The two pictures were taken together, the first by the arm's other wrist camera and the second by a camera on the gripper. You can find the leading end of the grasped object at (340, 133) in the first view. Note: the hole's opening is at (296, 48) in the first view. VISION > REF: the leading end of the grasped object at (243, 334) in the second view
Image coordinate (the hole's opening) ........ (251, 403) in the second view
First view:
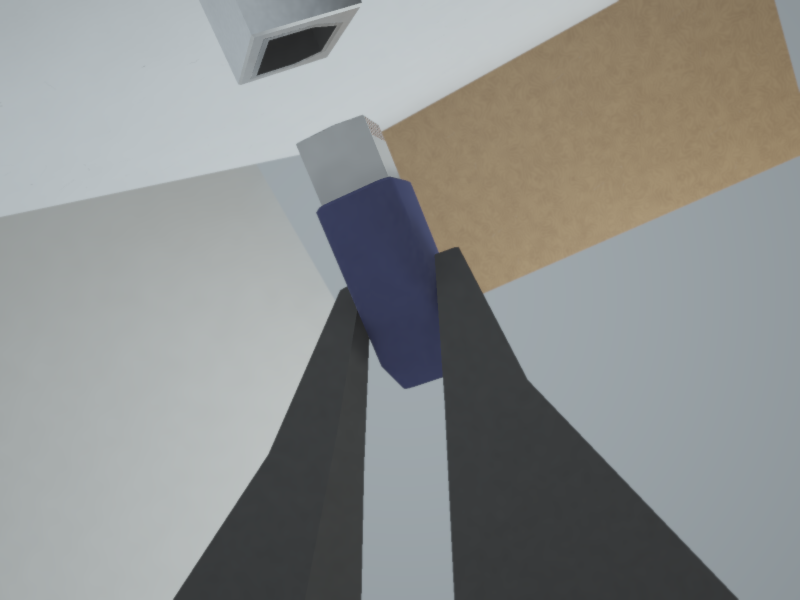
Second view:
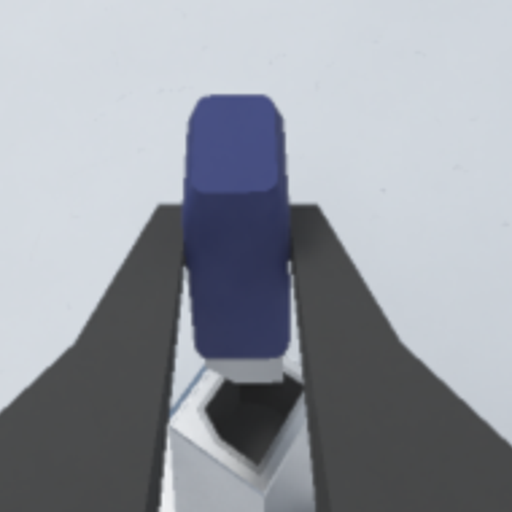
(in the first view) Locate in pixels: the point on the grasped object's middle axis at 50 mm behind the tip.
(434, 359)
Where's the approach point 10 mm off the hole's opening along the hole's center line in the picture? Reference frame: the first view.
(318, 100)
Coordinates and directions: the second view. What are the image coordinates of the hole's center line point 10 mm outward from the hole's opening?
(251, 367)
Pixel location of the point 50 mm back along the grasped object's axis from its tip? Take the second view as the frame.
(234, 147)
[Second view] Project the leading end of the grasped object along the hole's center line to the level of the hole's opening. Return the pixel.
(244, 399)
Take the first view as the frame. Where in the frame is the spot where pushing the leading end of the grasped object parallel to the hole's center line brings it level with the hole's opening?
(303, 46)
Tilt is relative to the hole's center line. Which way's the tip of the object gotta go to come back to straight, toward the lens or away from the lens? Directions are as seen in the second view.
Toward
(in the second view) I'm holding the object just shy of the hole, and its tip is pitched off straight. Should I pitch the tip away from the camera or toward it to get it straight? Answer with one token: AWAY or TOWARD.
TOWARD
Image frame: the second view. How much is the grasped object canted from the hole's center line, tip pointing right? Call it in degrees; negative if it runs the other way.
1
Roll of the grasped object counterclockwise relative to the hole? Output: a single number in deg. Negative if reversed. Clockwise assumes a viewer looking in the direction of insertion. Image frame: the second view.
34
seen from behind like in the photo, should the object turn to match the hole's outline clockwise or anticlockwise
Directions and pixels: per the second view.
clockwise
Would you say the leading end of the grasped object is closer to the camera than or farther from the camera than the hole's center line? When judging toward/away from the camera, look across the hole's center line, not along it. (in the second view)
farther
